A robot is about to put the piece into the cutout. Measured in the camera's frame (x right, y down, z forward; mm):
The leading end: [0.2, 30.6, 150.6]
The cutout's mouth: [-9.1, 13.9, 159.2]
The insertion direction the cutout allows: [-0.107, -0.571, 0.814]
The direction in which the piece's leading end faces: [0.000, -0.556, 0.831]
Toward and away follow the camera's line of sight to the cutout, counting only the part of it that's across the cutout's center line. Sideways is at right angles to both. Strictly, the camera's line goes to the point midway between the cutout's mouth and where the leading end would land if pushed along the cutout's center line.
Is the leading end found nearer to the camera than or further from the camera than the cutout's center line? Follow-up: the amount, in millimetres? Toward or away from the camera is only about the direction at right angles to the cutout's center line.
9.3 mm further
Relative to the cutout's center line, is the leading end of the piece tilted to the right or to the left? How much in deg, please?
6° right
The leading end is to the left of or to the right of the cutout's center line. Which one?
Right
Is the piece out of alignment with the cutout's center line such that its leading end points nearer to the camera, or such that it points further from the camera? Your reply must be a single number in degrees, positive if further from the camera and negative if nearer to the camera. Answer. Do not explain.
2
